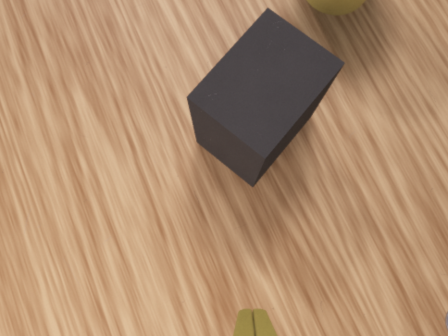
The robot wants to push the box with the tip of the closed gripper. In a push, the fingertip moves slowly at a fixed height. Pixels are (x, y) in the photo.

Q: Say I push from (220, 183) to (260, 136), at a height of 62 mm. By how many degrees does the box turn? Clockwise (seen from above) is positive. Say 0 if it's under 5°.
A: -11
